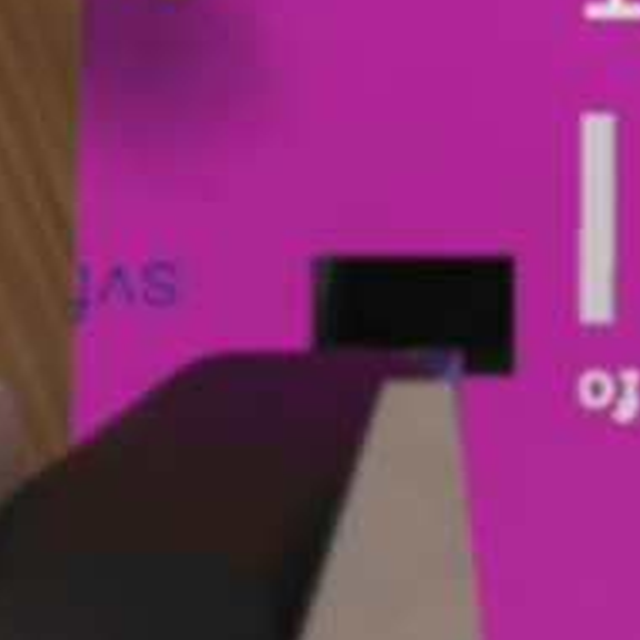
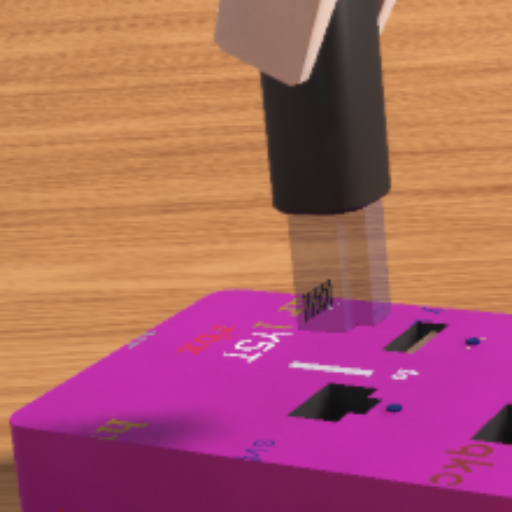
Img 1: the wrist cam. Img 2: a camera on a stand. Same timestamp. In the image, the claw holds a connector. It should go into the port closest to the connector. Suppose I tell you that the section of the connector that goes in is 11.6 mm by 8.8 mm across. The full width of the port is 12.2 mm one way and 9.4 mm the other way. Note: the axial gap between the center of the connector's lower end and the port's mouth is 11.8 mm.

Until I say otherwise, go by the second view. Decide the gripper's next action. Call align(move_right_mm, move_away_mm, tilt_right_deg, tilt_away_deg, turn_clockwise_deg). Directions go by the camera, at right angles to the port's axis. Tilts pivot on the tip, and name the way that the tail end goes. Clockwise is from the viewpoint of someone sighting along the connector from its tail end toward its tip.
align(-2.0, 2.2, 1, -2, 0)
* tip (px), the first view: (353, 411)
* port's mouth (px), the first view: (412, 316)
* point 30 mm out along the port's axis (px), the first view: (296, 445)
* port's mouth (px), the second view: (332, 402)
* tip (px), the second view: (343, 318)
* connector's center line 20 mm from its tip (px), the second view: (329, 161)
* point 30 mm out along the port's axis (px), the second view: (317, 173)
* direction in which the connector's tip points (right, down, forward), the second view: [0.10, 0.95, 0.29]
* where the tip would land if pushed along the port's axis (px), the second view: (348, 407)
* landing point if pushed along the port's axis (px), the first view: (395, 363)

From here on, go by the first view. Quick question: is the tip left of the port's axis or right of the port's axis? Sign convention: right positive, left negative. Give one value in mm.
-1

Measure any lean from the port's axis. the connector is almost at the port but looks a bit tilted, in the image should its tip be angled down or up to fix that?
its tip should be angled up.
